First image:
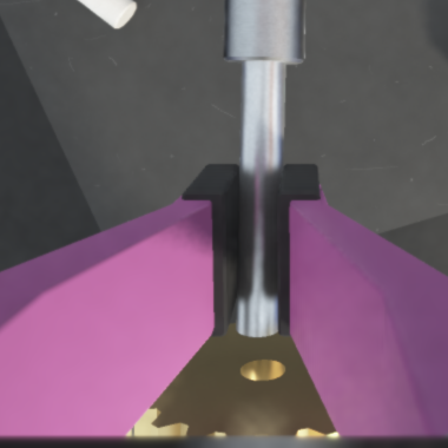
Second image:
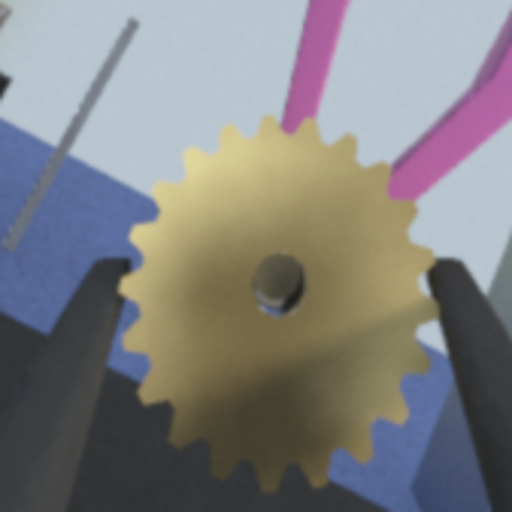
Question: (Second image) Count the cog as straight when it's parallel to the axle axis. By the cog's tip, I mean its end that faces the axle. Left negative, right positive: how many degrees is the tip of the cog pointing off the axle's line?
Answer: -2°

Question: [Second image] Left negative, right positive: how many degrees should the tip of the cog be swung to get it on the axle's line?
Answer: 2°

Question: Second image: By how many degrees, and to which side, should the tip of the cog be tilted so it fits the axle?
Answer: 2° to the right

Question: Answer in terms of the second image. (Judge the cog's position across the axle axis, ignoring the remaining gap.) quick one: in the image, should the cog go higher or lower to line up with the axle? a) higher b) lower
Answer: a

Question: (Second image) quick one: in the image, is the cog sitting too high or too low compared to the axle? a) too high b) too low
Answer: b
